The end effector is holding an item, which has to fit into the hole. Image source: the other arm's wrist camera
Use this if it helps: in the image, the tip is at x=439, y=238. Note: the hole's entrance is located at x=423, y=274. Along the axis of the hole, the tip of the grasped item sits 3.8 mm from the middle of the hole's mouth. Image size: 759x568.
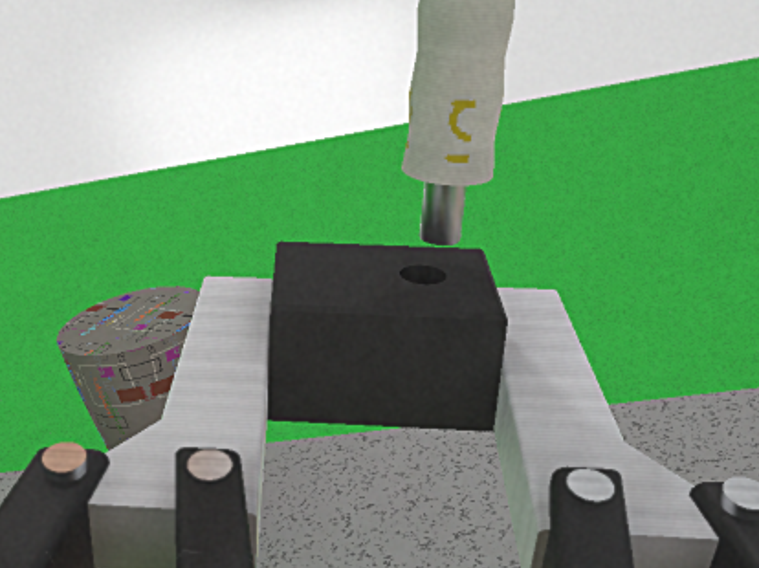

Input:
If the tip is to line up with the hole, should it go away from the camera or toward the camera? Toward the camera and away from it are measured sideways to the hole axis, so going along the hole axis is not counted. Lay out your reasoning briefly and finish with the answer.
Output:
Tip at x=439, y=238, hole at x=423, y=274
Gap along the axis ≈ 3.8 mm
Pushed straight in, it lands at x=436, y=266
Its miss has a component of 9.4 px away from the camera
Scale that way ≈ 3.18 px/mm
Offset = 9.4 / 3.18 = 3.0 mm
Answer: Toward
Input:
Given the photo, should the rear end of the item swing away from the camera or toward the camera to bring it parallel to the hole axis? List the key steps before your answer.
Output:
If it were straight, the item would be seen about 68° from end-on
It's seen about 70° from end-on
Its rear end leans 70 - 68 = 2° away from the camera, so its tip points toward the camera
Answer: Toward
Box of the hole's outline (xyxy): [399, 265, 446, 284]
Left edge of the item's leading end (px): x=418, y=236
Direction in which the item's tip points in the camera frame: [-0.02, 0.92, 0.39]
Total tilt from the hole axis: 2 deg
